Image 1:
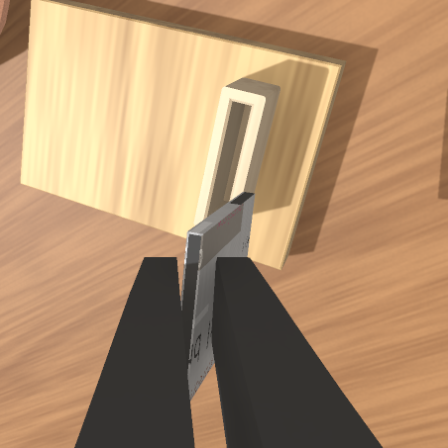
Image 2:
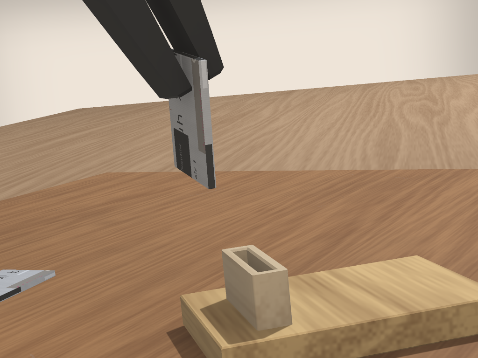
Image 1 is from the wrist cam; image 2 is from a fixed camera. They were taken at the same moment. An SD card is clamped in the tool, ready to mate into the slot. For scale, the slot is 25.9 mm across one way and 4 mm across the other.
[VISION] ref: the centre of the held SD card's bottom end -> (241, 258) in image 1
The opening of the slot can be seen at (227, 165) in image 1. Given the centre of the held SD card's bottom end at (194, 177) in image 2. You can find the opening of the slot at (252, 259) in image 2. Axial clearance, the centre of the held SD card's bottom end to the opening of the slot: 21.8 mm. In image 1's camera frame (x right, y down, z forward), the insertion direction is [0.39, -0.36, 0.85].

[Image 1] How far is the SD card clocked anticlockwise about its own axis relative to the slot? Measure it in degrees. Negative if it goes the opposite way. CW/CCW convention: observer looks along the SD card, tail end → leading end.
9
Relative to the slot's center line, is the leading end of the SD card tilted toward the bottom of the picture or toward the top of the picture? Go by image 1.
Down
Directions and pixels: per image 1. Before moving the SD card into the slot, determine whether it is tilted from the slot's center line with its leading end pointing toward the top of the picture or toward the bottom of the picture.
Down
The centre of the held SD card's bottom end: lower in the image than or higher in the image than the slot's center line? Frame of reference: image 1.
Lower
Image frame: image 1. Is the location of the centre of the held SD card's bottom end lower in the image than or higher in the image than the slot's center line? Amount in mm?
Lower, 10.2 mm
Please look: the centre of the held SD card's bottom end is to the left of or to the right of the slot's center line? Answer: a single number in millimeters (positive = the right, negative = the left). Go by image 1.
9.5
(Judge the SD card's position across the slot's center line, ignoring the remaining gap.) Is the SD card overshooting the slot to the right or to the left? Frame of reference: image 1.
right
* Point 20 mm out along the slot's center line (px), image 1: (195, 194)
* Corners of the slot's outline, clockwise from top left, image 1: (231, 101), (251, 106), (223, 223), (206, 218)
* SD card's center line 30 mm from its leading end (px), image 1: (190, 318)
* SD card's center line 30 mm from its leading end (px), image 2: (185, 62)
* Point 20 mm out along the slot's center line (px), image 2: (245, 182)
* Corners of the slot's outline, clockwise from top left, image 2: (232, 250), (246, 247), (275, 268), (259, 271)
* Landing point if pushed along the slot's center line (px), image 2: (203, 258)
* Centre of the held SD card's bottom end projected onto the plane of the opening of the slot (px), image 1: (269, 217)
